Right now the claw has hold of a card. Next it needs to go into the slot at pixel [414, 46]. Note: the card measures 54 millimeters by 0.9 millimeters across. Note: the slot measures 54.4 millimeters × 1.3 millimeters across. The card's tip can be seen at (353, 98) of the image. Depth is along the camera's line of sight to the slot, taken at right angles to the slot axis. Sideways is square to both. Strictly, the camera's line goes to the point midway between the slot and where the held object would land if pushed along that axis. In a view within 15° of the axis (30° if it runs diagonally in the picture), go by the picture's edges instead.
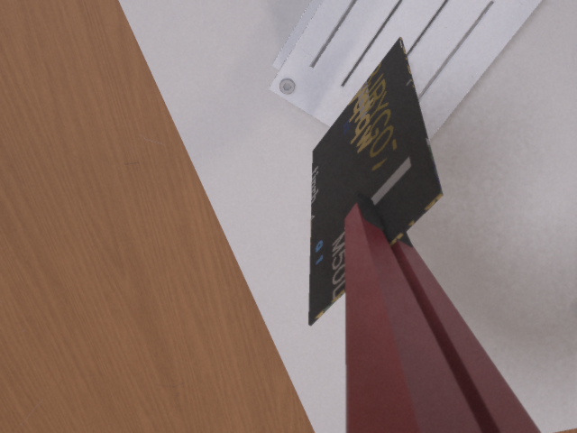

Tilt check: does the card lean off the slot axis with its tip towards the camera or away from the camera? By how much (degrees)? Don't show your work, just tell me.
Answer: towards, 8°
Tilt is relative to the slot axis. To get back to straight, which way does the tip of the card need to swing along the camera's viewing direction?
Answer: Away from the camera
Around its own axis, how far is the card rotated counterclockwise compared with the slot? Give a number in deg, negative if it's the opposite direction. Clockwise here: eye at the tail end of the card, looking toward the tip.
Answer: 0
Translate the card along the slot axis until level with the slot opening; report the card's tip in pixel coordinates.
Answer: (350, 84)
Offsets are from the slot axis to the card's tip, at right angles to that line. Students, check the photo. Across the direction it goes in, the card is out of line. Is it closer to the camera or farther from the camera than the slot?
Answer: Farther
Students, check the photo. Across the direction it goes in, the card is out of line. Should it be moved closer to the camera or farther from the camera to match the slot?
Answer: Closer
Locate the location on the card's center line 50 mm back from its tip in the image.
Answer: (361, 180)
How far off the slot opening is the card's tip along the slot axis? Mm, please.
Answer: 16.7 mm
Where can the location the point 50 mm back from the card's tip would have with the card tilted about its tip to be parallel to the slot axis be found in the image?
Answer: (367, 154)
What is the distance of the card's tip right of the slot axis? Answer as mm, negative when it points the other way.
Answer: -27.2
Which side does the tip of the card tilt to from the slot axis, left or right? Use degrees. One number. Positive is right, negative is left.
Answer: 6
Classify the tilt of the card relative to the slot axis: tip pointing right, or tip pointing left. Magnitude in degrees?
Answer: right, 6°
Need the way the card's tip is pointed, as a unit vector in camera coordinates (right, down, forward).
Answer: [0.05, -0.64, 0.77]
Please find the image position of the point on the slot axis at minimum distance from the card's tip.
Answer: (422, 57)
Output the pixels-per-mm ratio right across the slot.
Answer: 2.8
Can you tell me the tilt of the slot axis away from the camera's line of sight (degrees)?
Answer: 17°
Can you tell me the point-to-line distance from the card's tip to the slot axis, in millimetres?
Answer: 27.3 mm
